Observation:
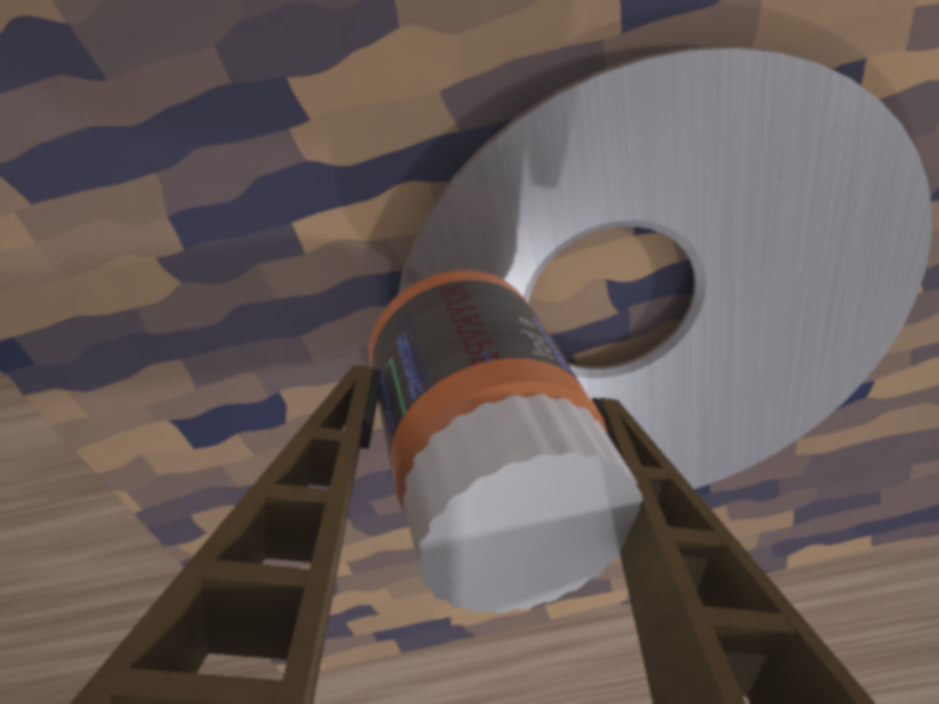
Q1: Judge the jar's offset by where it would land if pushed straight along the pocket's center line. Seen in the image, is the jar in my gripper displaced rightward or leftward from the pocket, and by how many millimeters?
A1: Leftward, 36 mm
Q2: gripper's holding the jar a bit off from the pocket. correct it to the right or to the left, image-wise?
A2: to the right
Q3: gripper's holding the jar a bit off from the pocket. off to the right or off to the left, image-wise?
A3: to the left
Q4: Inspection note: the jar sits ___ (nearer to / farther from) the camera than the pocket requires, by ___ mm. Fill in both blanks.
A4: Nearer to, 16 mm
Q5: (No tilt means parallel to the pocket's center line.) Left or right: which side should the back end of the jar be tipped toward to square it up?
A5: Left
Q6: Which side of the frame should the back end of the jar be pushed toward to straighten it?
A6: Left
